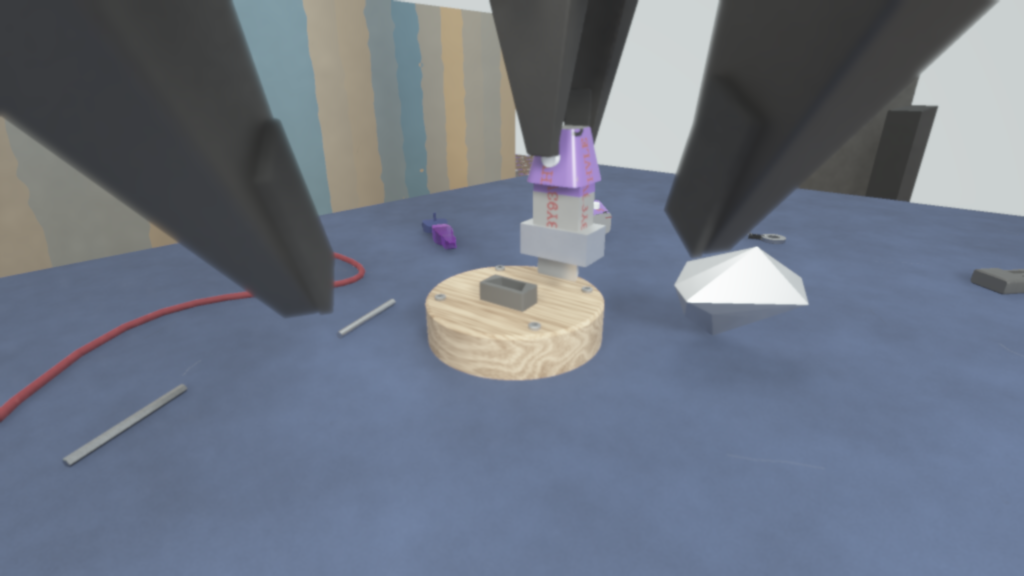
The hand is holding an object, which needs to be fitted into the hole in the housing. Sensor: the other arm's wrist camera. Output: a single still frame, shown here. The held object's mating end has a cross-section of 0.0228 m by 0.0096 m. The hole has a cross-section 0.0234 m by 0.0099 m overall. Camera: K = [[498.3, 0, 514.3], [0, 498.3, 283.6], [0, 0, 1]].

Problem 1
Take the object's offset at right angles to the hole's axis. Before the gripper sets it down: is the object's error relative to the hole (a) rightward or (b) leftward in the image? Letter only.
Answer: a

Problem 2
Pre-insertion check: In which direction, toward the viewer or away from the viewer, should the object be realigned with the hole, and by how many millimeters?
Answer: Toward the viewer, 7.2 mm
